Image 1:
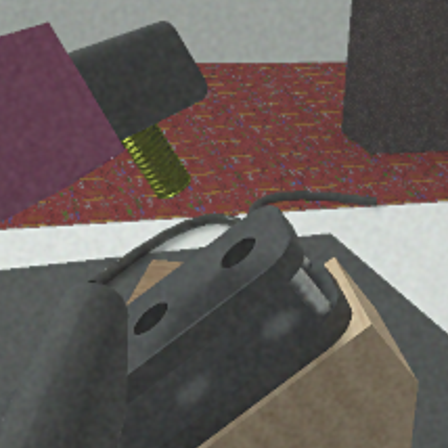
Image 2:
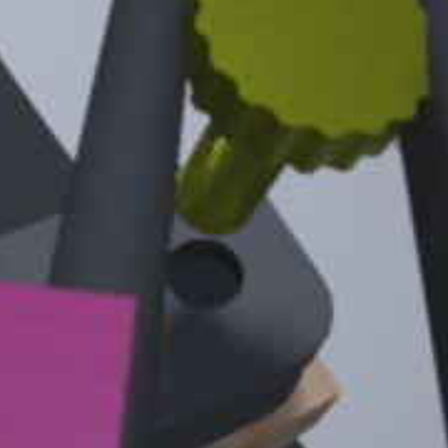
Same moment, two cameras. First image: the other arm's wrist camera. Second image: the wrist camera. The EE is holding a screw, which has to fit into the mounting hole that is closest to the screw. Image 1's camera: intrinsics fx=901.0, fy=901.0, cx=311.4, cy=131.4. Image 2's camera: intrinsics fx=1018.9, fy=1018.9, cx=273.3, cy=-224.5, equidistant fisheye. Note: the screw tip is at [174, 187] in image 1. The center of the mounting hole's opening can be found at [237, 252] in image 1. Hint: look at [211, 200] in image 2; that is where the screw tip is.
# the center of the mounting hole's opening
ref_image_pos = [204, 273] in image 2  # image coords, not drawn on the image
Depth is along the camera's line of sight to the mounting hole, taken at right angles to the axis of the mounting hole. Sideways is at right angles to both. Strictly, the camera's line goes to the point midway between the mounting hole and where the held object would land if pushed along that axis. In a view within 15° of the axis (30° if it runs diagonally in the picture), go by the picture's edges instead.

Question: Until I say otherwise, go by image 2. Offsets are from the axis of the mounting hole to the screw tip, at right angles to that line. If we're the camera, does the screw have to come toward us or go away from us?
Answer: away from us

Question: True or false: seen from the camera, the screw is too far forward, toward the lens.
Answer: True

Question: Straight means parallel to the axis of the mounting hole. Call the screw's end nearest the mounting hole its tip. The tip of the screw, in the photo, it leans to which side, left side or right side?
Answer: left

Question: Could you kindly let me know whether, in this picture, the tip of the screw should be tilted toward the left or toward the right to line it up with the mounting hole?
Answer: The tip should be tilted toward the right.

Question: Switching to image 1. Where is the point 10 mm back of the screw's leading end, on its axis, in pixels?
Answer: [154, 155]

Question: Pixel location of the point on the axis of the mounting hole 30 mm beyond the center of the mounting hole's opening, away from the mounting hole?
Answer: [165, 166]

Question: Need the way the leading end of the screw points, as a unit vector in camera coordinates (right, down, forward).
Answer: [0.43, 0.80, 0.42]

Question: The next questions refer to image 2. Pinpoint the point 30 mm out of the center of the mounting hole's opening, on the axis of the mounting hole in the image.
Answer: [230, 174]

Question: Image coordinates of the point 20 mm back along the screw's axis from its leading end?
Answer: [262, 119]

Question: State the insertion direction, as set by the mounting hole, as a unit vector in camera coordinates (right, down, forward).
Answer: [-0.15, 0.77, 0.62]

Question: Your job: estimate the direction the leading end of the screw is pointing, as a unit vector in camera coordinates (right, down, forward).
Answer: [-0.31, 0.74, 0.60]

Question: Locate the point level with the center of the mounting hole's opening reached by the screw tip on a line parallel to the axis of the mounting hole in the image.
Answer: [193, 276]

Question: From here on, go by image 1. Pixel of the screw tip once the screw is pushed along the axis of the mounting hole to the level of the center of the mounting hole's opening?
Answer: [232, 255]
